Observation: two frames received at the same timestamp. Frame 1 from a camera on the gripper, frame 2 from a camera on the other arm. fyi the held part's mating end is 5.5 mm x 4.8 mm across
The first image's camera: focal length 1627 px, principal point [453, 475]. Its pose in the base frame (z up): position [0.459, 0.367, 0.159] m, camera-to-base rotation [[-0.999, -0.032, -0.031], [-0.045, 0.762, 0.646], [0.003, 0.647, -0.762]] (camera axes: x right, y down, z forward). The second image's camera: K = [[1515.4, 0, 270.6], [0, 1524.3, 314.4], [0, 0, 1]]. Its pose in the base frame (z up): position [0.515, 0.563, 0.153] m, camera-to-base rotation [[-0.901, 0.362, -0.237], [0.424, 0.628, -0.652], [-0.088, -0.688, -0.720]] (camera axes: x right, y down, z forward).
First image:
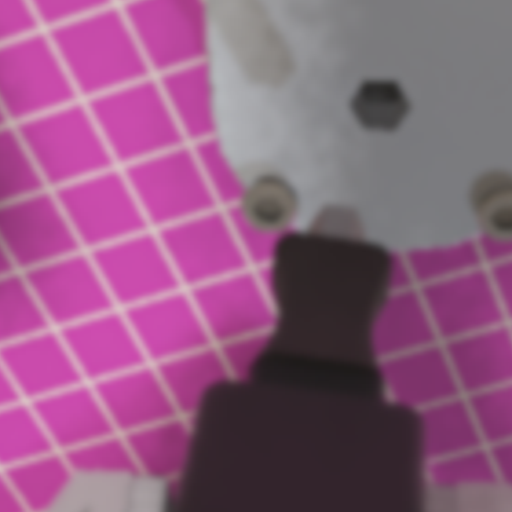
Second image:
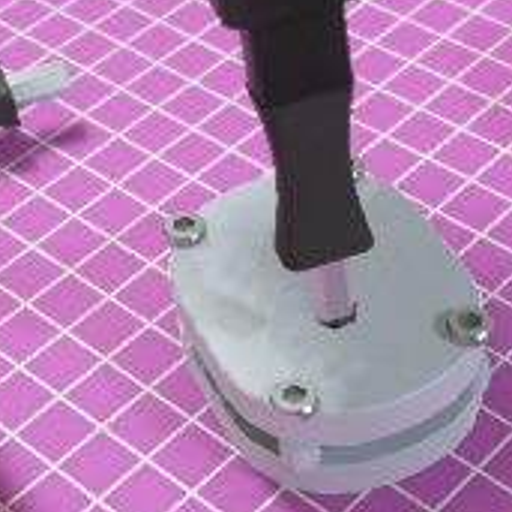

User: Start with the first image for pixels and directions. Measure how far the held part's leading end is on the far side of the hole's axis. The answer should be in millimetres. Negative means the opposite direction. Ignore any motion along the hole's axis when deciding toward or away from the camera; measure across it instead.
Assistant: 8
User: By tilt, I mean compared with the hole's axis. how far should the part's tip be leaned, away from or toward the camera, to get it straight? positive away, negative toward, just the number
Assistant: -6.1°
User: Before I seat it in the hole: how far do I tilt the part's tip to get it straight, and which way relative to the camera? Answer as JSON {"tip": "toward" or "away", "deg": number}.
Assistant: {"tip": "toward", "deg": 6.1}
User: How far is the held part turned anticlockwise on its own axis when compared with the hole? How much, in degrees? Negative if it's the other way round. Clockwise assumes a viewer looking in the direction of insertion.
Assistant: -7.0
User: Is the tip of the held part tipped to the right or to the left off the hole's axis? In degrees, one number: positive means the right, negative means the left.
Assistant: 0.7
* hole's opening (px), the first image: [379, 105]
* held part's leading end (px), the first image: [337, 227]
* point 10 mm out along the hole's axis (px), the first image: [376, 156]
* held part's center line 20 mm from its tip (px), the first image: [324, 329]
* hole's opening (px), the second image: [335, 312]
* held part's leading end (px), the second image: [333, 306]
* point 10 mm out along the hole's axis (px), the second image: [330, 254]
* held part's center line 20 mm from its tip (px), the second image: [312, 167]
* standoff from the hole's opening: 10 mm
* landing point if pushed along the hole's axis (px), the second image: [337, 363]
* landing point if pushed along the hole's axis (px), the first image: [342, 174]
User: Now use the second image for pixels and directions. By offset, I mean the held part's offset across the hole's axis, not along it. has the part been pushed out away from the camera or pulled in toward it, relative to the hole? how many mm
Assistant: pulled in toward the camera, 9 mm
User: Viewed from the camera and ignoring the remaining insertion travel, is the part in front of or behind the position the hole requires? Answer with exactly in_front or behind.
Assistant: in_front
